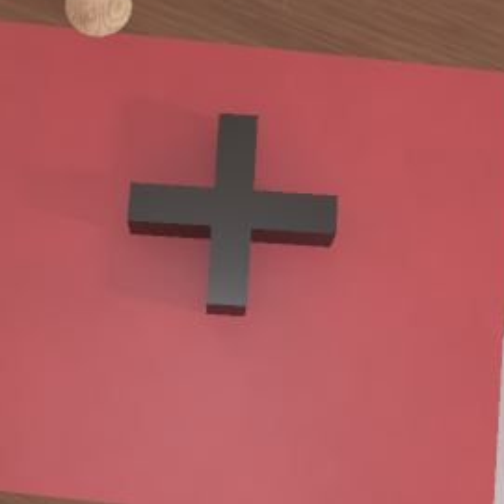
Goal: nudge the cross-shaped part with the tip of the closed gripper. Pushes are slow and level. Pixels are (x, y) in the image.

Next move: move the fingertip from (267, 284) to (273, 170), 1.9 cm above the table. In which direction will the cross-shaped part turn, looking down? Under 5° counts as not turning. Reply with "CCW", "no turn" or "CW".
CCW
